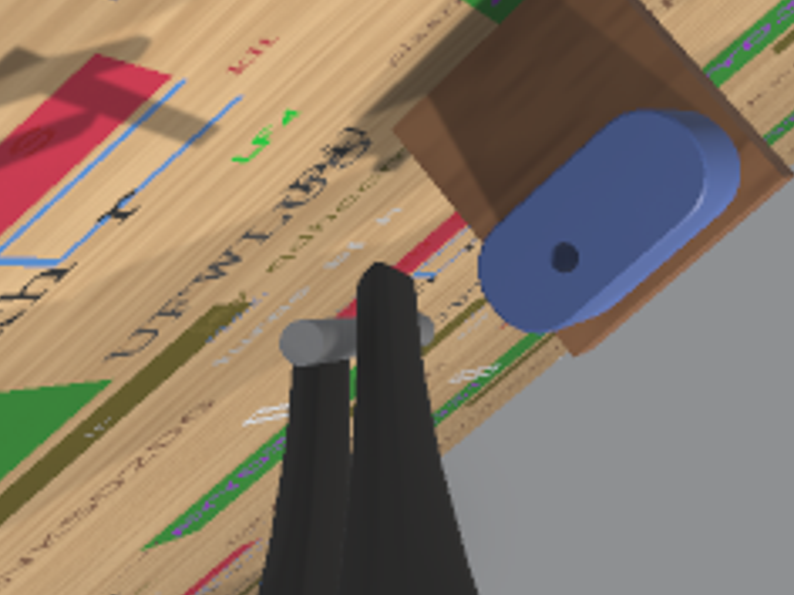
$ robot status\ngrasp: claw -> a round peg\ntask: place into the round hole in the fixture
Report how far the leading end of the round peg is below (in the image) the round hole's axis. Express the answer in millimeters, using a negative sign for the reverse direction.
4.3

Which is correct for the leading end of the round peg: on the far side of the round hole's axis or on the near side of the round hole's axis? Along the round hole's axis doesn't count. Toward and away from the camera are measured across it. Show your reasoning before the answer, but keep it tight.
Leading end at (418, 330), round hole at (564, 257)
Gap along the axis ≈ 42.7 mm
Pushed straight in, it lands at (529, 296)
Its miss has a component of 43.9 px to the far side
Scale that way ≈ 6.07 px/mm
Offset = 43.9 / 6.07 = 7.2 mm
=> far side

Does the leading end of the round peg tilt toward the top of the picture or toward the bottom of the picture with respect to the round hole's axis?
down

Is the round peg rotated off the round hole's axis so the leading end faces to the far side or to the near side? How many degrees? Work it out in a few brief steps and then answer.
If it were straight, the round peg would be seen about 25° from end-on
It's seen about 11° from end-on
Its rear end leans 25 - 11 = 14° to the near side, so its leading end points to the far side
=> far side, 14°

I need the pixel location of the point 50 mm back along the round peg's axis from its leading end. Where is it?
(319, 340)

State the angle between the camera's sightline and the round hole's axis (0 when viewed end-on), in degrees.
19°

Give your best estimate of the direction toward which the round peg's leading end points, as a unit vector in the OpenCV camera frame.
[0.22, 0.12, 0.97]

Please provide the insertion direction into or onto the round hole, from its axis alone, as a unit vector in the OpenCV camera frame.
[0.42, 0.01, 0.91]

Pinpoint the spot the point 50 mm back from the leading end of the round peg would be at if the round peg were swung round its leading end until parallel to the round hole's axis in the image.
(219, 390)
